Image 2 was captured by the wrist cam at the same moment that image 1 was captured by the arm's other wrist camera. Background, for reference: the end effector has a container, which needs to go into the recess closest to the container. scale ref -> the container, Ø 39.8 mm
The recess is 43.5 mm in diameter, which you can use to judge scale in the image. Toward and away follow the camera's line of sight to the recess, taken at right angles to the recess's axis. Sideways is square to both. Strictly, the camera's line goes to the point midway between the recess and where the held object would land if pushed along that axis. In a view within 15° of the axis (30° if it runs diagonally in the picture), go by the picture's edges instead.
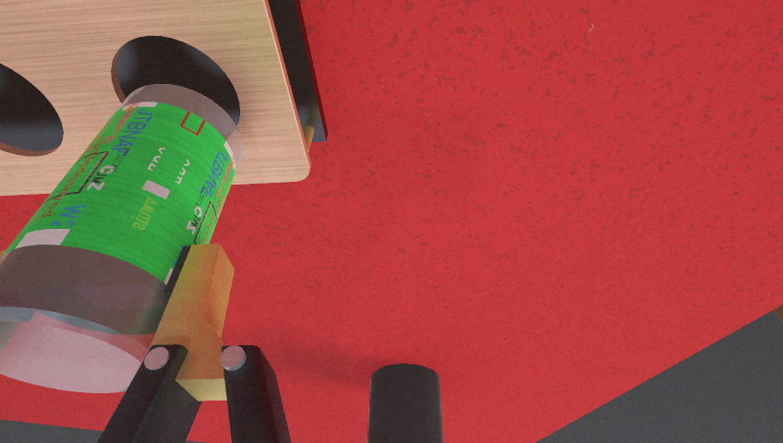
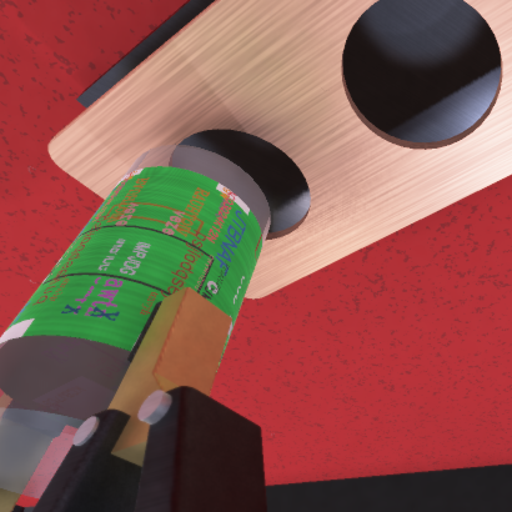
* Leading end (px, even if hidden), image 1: (186, 132)
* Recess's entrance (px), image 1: (177, 97)
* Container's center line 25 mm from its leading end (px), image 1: (159, 180)
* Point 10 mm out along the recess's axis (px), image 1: (166, 112)
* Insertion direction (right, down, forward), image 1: [0.02, -0.71, 0.70]
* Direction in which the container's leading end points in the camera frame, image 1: [0.00, -0.74, 0.67]
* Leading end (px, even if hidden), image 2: (204, 200)
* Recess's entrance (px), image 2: (241, 190)
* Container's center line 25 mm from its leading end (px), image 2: (174, 257)
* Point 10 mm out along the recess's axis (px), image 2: (234, 210)
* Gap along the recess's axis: 1.10 cm
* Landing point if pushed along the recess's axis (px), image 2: (214, 178)
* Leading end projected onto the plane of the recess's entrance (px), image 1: (196, 115)
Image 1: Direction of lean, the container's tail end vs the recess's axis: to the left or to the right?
Right
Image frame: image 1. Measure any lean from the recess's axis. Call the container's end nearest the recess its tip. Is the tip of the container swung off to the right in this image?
No.
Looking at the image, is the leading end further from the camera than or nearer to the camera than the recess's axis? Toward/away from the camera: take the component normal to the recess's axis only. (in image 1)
Further
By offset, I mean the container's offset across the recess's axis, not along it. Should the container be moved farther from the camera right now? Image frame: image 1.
No
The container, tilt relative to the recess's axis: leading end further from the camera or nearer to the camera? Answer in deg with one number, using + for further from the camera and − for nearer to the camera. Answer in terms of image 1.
-1
